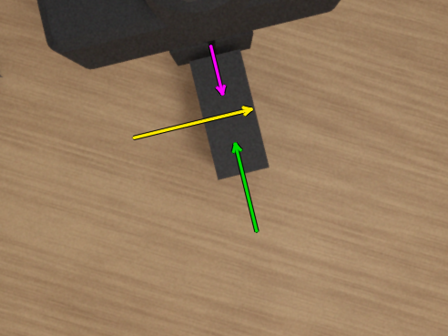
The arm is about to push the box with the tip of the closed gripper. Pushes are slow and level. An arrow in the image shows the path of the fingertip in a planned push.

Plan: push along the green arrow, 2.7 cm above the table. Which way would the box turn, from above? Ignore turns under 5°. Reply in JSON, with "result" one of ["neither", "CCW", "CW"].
{"result": "neither"}
